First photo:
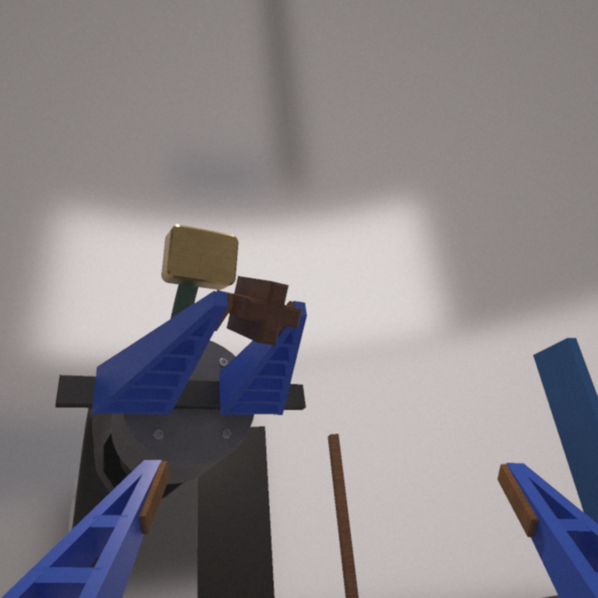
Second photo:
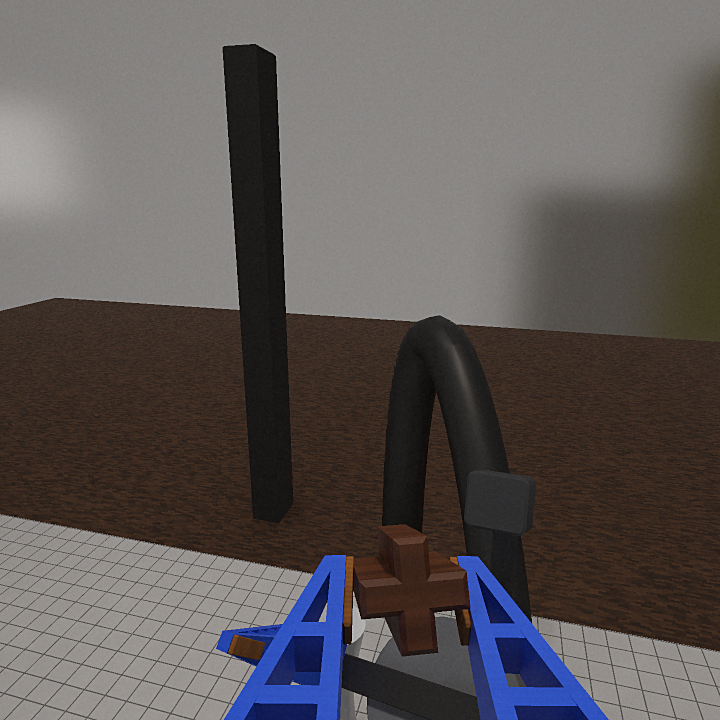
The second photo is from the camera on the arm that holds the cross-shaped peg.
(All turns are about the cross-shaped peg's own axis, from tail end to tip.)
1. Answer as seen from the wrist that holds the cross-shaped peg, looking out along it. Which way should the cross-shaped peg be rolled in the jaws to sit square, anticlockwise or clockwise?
clockwise

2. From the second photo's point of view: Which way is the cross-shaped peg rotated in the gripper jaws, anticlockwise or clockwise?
anticlockwise

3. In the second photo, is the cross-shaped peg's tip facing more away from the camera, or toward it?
away
